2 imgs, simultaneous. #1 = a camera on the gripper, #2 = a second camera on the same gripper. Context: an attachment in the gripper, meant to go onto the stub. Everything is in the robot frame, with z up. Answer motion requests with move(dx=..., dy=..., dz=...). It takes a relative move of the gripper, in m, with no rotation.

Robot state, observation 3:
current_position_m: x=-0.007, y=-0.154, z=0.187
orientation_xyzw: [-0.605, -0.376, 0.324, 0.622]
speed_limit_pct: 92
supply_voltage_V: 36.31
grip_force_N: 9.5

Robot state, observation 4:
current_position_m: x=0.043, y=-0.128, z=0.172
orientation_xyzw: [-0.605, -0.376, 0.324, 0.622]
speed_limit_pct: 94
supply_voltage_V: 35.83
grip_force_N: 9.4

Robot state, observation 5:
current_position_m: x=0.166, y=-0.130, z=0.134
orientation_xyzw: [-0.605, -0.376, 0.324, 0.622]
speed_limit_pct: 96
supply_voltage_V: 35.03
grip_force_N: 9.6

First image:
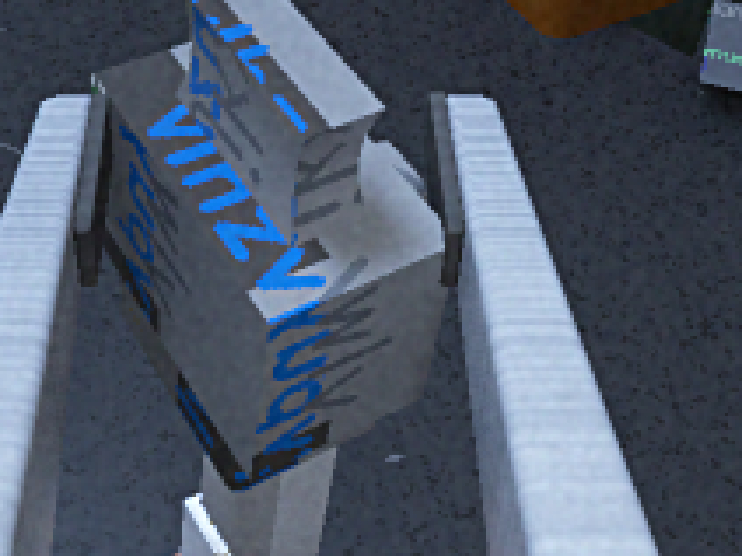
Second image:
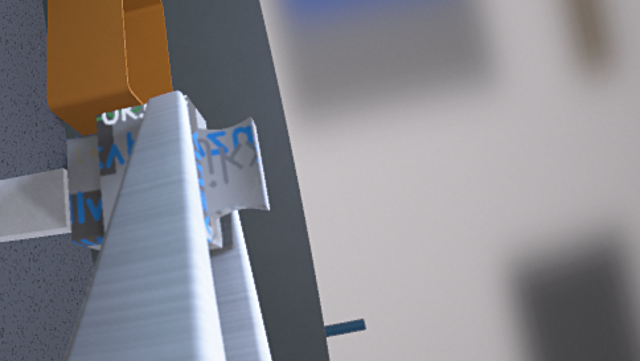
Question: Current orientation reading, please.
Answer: [-0.605, -0.376, 0.324, 0.622]
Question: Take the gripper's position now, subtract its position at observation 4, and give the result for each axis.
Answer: x=0.123, y=-0.002, z=-0.038
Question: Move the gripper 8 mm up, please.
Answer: move(dx=0.000, dy=0.000, dz=0.008)
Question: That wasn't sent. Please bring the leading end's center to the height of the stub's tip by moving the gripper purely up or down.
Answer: move(dx=0.000, dy=0.000, dz=-0.007)
